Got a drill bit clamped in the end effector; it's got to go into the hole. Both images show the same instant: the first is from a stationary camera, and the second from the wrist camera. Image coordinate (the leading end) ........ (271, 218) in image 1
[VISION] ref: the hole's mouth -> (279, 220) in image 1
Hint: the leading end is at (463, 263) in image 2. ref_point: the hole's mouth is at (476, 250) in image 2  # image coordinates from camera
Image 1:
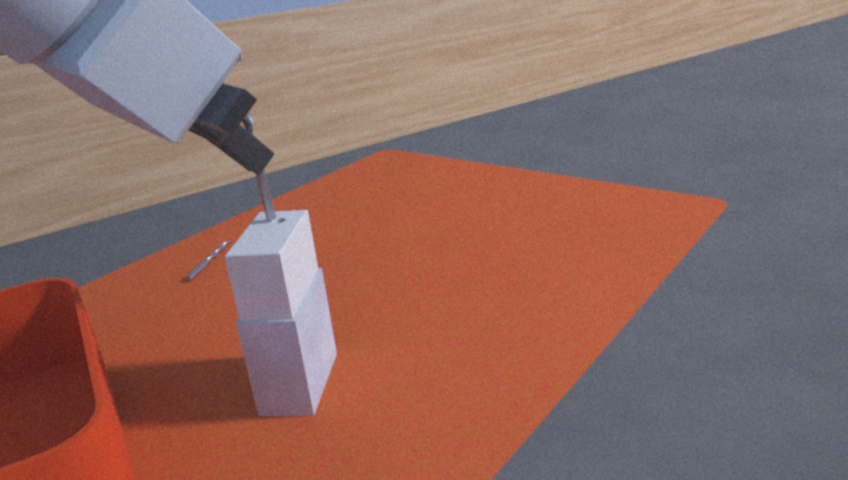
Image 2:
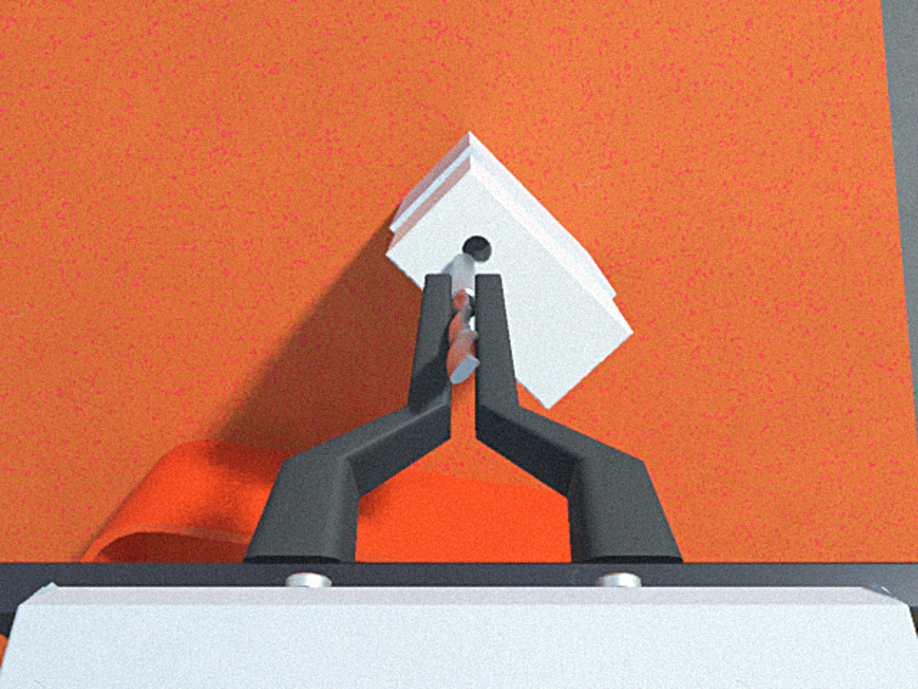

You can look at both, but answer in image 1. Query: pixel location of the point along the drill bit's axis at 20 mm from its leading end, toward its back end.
(260, 175)

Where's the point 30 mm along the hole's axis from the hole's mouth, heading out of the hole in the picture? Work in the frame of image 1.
(266, 154)

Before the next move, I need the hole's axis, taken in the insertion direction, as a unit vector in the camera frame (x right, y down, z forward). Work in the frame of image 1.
[0.09, 0.90, 0.42]

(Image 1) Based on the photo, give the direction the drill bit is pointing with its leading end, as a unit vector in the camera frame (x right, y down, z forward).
[0.12, 0.89, 0.44]

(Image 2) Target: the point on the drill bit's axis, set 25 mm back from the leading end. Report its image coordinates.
(463, 303)

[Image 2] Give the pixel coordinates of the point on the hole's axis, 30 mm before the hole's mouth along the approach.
(479, 289)

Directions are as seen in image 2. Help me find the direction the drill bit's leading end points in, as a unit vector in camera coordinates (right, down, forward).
[0.00, -0.33, 0.94]

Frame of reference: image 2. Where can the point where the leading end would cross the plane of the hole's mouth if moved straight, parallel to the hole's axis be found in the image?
(463, 262)

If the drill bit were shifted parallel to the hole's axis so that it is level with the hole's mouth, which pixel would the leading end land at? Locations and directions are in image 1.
(271, 220)

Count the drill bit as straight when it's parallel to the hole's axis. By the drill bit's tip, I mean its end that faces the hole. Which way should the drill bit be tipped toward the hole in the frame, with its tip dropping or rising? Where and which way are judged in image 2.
dropping

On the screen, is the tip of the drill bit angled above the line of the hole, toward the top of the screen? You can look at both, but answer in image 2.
Yes

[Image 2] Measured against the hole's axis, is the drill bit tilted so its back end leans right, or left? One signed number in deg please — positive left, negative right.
0

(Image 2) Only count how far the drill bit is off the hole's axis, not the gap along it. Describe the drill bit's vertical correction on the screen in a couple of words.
Move it up

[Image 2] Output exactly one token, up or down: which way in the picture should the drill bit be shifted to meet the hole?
up
